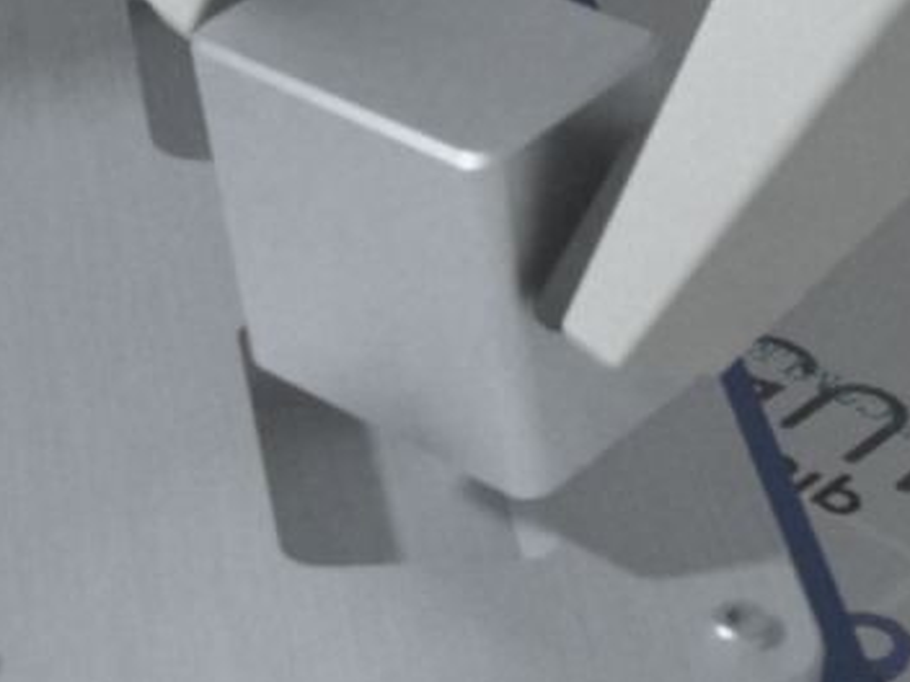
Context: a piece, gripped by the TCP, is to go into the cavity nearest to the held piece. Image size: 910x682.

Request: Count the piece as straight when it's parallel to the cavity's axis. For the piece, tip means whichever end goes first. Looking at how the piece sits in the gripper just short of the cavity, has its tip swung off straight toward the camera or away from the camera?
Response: Its tip has swung 3° away from the camera.
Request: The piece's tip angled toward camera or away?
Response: away
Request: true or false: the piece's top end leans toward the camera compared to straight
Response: true
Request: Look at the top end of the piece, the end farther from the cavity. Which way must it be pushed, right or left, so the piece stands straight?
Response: Right
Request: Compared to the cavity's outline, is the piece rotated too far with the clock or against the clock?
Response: against
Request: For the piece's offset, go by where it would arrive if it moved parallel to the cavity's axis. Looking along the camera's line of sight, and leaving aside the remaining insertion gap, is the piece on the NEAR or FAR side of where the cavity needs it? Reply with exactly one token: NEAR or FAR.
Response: NEAR
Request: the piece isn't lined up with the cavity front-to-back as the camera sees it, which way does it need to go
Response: back, away from the camera
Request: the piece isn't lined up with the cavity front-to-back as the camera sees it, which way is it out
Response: forward, toward the camera
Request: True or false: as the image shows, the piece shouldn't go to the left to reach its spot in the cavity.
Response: False
